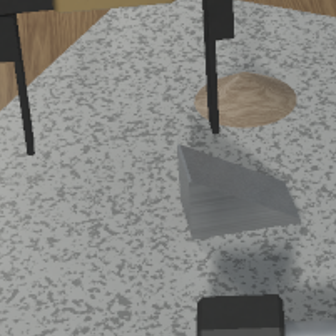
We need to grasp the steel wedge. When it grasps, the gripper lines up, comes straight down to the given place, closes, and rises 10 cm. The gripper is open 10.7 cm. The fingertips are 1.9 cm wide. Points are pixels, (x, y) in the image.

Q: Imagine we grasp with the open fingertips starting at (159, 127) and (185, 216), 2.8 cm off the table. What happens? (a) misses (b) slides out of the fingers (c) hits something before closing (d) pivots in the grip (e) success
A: b
